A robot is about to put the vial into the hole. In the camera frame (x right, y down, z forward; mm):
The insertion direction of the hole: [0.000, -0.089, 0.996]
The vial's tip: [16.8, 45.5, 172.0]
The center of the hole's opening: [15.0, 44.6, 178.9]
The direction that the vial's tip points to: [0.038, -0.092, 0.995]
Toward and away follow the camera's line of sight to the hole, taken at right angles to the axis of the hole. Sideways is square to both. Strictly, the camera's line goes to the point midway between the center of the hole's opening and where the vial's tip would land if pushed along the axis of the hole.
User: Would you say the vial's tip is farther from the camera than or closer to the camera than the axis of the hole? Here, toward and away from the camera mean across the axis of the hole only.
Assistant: farther
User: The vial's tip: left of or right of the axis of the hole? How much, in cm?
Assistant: right, 0.17 cm
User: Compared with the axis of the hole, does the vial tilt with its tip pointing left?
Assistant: no
